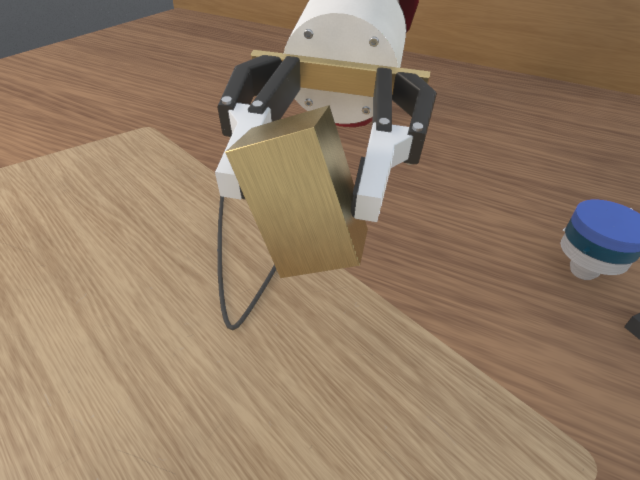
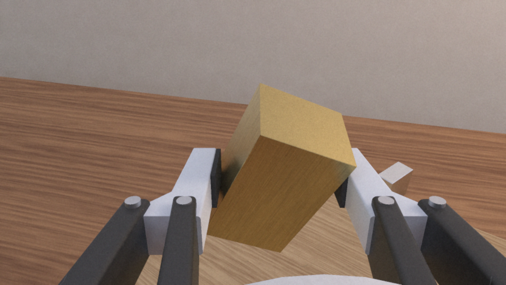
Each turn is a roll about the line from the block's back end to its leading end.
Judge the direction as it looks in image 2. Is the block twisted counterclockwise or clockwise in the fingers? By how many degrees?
Clockwise, 23°
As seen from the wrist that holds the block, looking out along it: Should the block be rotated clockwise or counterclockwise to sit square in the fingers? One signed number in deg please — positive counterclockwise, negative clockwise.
23
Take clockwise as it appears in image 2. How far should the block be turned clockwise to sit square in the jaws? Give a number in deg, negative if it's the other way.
-23
